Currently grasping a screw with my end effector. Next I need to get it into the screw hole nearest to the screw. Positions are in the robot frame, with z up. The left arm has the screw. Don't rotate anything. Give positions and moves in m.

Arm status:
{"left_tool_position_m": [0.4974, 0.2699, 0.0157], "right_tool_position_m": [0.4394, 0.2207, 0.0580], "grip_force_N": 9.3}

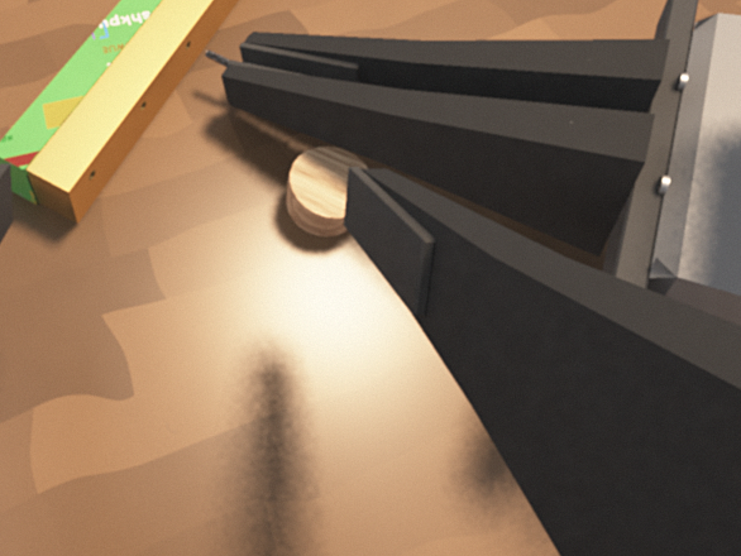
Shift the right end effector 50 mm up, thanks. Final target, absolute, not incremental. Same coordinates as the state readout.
[0.4394, 0.2207, 0.1080]
